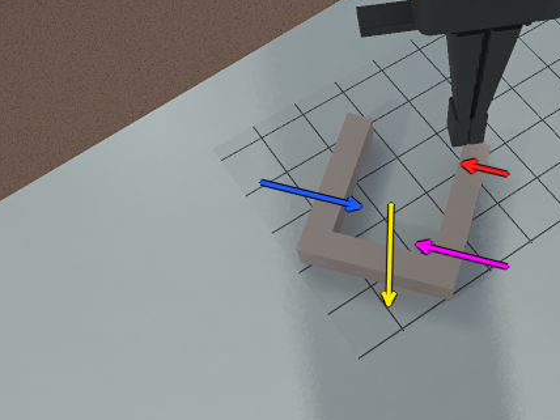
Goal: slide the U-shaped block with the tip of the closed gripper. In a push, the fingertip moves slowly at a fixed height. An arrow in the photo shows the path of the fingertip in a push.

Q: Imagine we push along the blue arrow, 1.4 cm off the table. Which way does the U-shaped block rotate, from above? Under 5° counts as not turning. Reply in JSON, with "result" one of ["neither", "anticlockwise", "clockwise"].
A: {"result": "neither"}

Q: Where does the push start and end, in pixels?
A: From (262, 182) to (359, 206)
